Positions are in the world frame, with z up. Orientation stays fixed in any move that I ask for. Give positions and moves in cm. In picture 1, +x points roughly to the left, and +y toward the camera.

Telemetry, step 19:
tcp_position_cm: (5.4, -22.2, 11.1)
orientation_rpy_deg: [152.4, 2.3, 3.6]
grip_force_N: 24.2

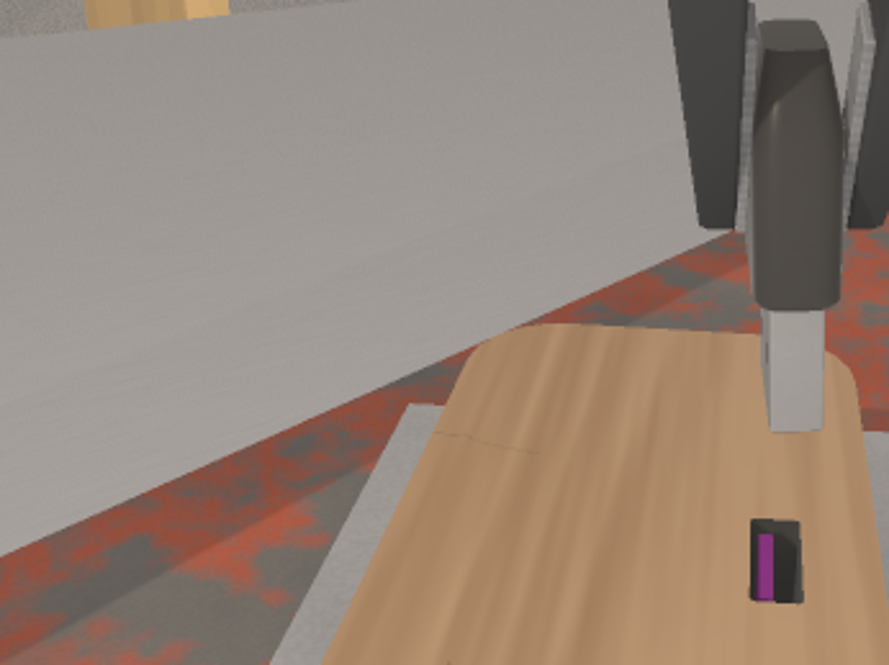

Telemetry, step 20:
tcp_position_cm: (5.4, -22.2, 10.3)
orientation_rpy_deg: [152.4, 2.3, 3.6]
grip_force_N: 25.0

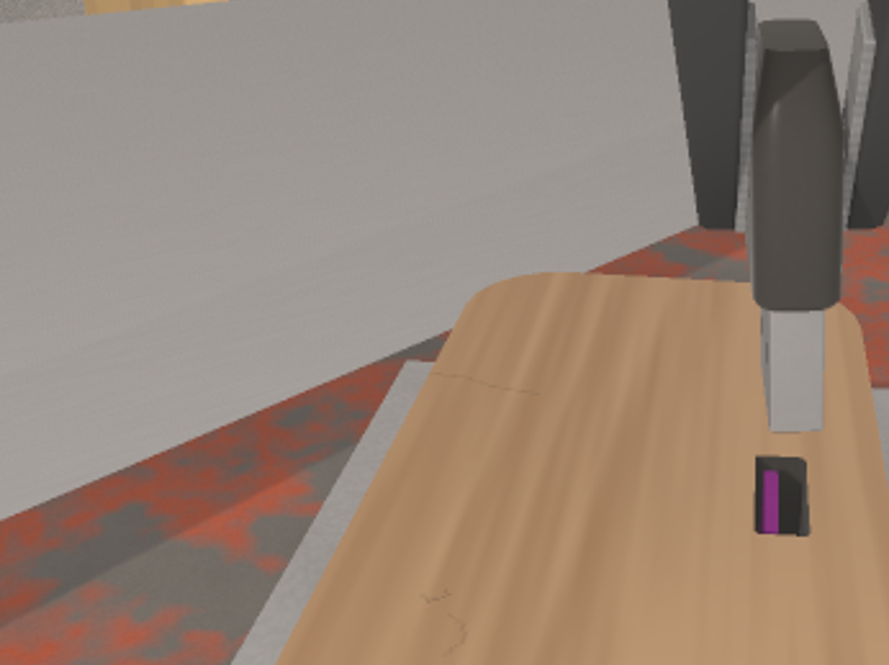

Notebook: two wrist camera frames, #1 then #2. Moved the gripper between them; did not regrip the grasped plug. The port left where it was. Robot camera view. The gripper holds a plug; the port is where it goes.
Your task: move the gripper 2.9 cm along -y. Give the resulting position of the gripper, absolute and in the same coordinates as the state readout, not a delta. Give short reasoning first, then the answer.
Now at (5.4, -22.2, 10.3)
Move by (0.0, -2.9, 0.0)
x: 5.4 + 0.0 = 5.4
y: -22.2 - 2.9 = -25.1
z: 10.3 + 0.0 = 10.3
=> (5.4, -25.1, 10.3)
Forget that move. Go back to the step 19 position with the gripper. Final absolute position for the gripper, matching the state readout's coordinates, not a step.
(5.4, -22.2, 11.1)
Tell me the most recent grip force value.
25.0 N
